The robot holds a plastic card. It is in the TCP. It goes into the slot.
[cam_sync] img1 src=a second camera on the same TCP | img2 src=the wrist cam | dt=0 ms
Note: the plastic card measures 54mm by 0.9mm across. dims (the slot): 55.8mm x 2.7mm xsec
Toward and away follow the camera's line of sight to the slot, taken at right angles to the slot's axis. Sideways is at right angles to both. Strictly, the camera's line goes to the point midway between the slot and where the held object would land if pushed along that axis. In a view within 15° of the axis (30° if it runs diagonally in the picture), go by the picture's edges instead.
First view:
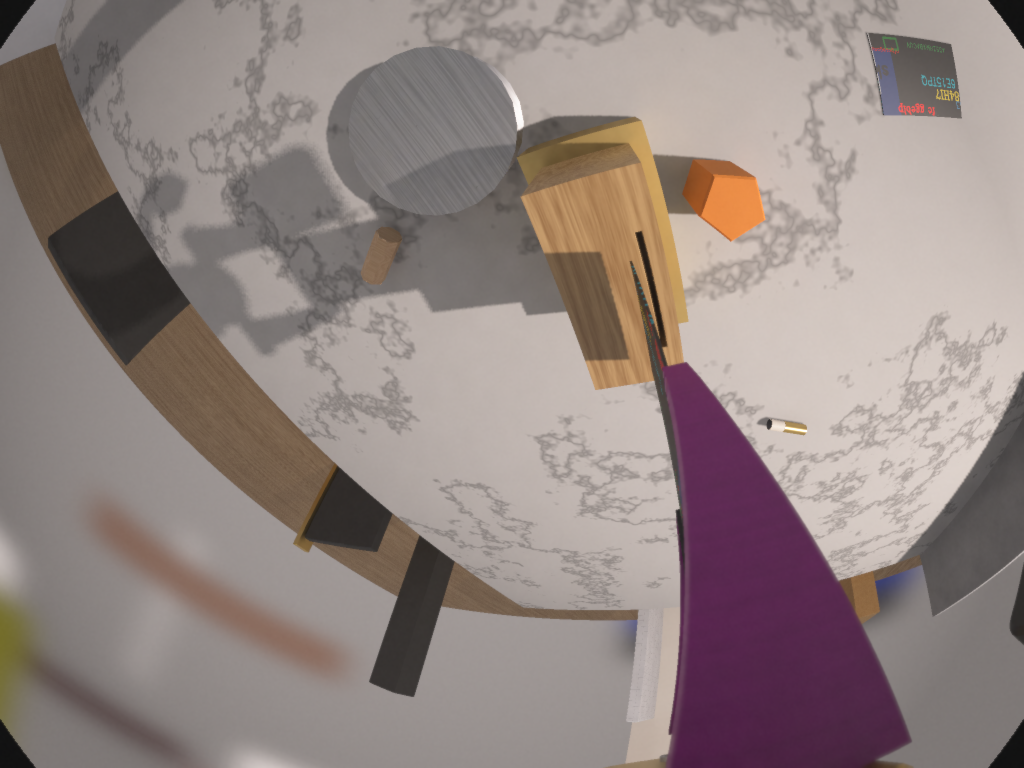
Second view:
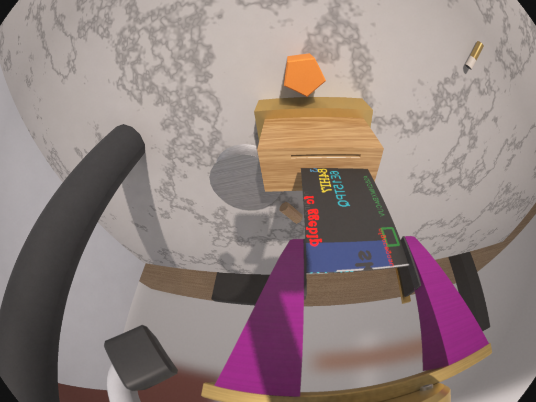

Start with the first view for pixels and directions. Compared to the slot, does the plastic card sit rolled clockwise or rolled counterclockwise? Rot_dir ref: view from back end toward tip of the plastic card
clockwise
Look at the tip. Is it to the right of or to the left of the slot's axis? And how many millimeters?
left, 6 mm
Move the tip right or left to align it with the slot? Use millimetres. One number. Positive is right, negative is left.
6
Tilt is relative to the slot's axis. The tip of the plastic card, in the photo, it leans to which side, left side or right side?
left
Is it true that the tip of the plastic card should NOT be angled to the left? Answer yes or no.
yes
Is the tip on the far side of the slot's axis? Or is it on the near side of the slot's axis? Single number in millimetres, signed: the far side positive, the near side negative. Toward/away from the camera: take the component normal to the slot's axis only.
7
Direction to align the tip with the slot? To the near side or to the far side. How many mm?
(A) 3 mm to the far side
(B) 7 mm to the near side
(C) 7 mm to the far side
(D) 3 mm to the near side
B
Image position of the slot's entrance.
[653, 294]
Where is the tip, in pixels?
[643, 320]
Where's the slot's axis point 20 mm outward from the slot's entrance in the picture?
[658, 321]
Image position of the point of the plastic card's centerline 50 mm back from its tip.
[668, 410]
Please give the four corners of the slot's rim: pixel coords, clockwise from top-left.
[634, 232], [641, 231], [667, 346], [661, 347]
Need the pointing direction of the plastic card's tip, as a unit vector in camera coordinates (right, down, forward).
[0.11, -0.67, 0.73]
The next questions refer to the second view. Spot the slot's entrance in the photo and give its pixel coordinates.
[326, 155]
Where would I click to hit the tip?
[335, 168]
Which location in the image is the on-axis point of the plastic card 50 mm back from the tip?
[349, 215]
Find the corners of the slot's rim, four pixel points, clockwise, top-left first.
[290, 155], [360, 154], [360, 157], [291, 158]
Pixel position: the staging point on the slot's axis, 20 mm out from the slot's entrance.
[330, 172]
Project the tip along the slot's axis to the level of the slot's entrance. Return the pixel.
[333, 162]
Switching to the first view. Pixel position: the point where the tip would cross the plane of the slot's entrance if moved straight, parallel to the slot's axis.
[642, 309]
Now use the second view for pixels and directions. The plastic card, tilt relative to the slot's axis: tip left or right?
left
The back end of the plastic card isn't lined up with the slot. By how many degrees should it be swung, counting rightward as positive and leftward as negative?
-2.2°
